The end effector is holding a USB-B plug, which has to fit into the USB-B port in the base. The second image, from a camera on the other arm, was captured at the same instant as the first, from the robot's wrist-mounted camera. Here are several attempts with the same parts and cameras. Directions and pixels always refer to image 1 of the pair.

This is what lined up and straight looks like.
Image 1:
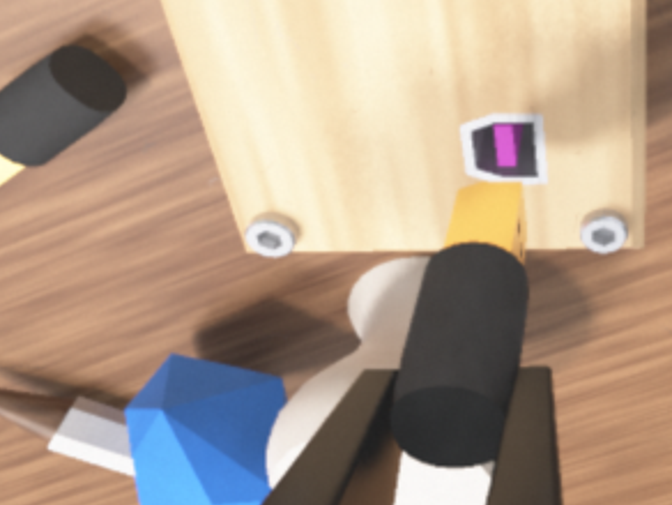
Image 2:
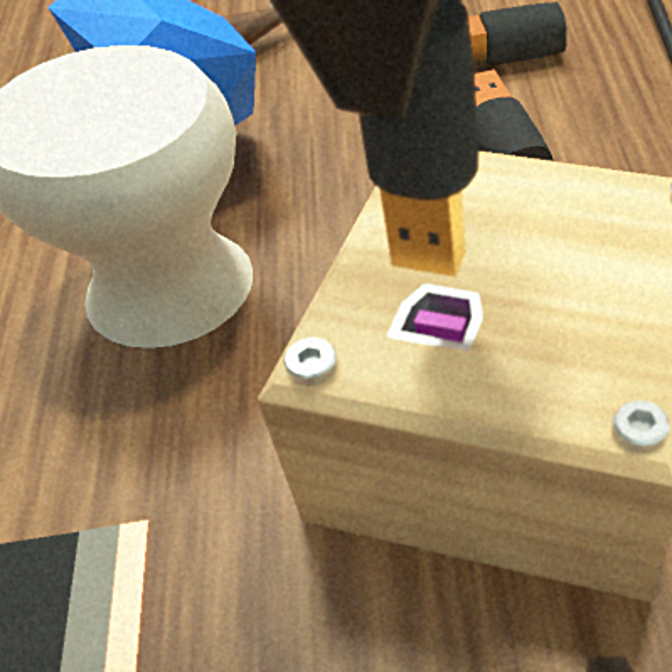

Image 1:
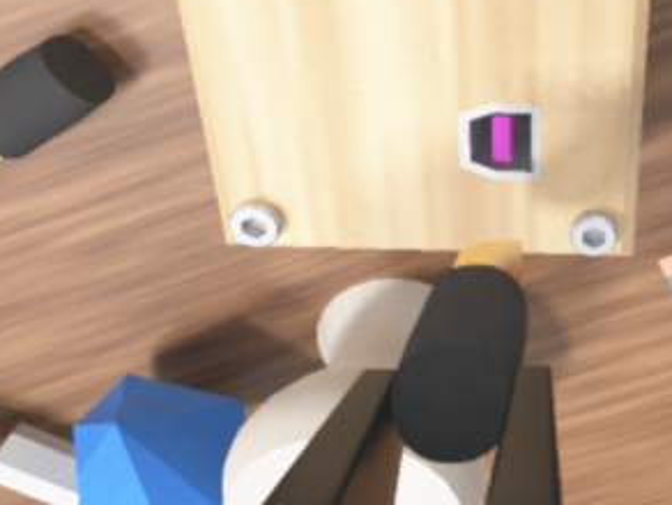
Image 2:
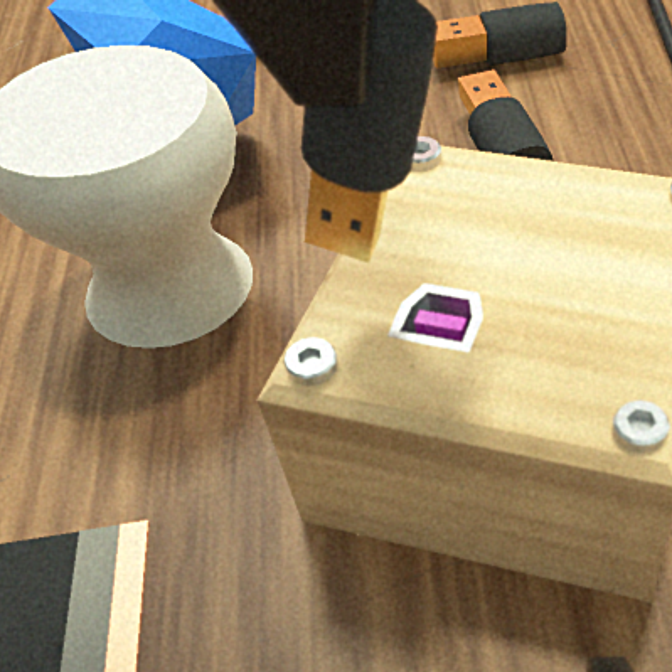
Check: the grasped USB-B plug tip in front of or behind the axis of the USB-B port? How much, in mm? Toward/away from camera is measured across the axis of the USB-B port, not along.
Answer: 10.7 mm behind

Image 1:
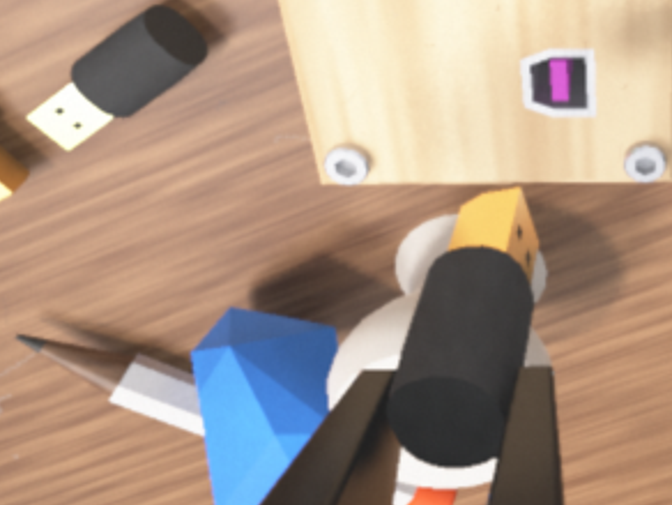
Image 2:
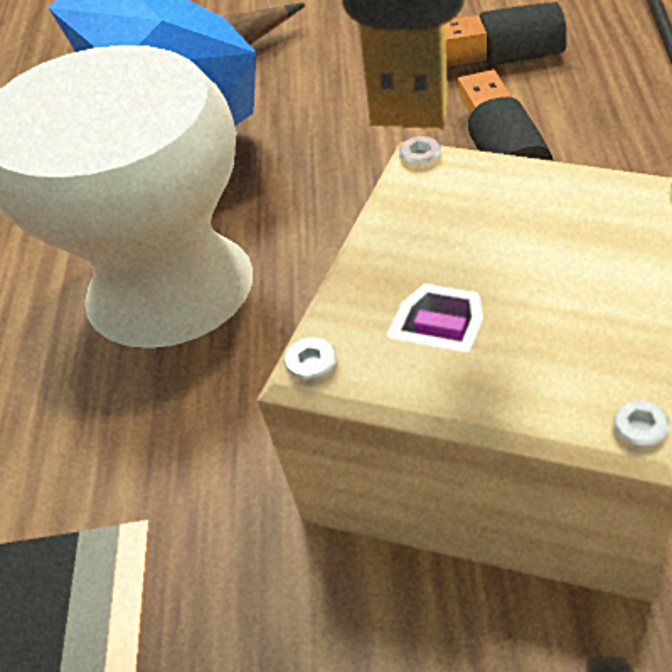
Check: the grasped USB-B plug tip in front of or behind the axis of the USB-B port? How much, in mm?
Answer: 3.8 mm behind

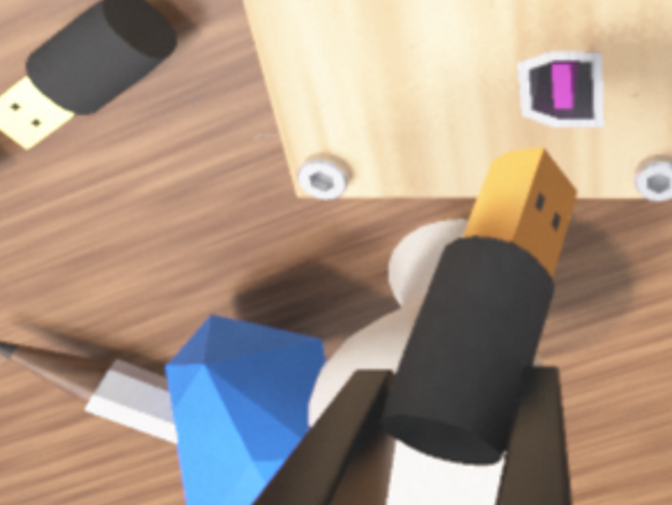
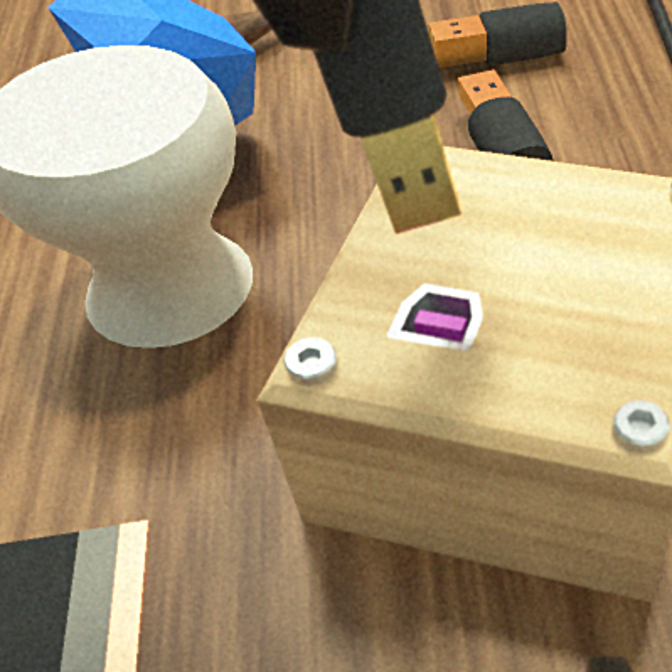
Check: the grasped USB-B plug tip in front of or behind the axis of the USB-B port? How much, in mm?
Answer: 1.1 mm behind
